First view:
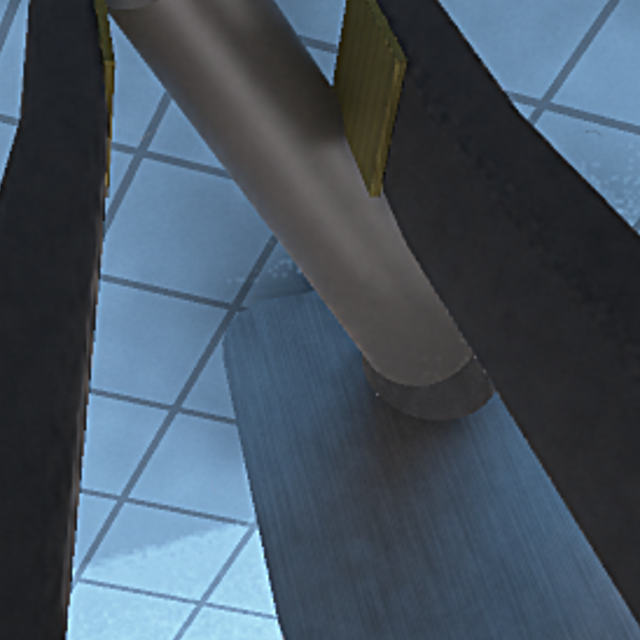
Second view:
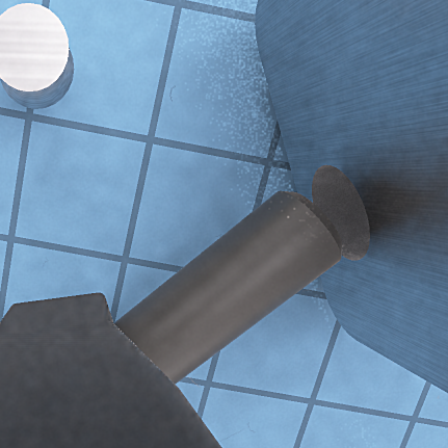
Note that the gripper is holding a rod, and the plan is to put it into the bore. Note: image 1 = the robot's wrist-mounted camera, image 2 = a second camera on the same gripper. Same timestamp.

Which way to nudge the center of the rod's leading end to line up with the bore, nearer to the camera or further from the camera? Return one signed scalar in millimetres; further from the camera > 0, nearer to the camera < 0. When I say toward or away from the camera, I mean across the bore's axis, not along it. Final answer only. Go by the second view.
-1.4

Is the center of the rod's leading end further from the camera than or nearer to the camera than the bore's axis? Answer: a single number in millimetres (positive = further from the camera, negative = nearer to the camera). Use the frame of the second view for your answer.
1.4

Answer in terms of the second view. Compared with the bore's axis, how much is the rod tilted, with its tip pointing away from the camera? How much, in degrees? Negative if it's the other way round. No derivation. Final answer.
-6

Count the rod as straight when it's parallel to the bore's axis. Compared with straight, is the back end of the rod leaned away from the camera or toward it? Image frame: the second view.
Away from the camera

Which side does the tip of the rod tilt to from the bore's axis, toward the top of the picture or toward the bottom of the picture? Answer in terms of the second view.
Up

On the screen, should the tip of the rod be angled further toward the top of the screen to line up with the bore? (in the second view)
No
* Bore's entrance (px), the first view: (429, 360)
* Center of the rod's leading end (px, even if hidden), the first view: (424, 335)
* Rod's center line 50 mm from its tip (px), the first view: (288, 142)
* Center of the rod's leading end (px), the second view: (314, 220)
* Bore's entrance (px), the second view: (338, 213)
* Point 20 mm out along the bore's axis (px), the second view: (249, 247)
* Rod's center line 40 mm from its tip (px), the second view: (170, 332)
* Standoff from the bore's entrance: 4.6 mm
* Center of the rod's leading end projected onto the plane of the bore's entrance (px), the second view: (335, 212)
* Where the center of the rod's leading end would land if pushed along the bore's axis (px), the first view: (426, 353)
